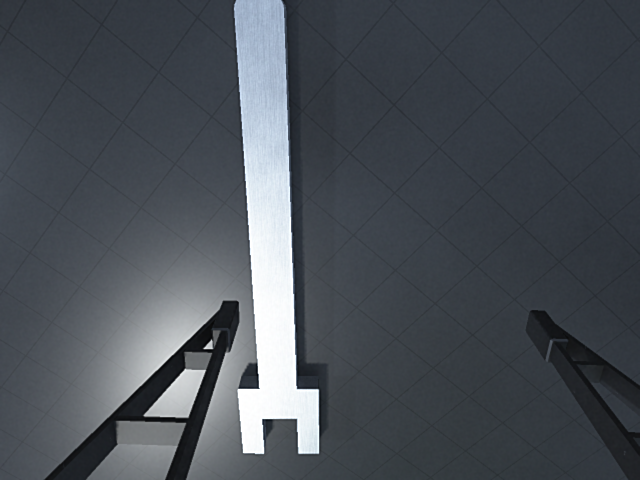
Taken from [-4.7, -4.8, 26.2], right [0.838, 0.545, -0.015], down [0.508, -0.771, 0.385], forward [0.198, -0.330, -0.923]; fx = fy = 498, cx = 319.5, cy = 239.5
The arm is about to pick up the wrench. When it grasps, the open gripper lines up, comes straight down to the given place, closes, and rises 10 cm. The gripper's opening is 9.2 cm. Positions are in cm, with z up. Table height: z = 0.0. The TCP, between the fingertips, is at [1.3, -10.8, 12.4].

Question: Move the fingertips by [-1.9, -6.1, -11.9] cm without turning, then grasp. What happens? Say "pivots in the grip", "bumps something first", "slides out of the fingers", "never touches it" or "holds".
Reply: holds

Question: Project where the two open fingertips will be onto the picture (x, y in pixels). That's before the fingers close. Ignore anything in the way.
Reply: [192, 265] and [352, 270]
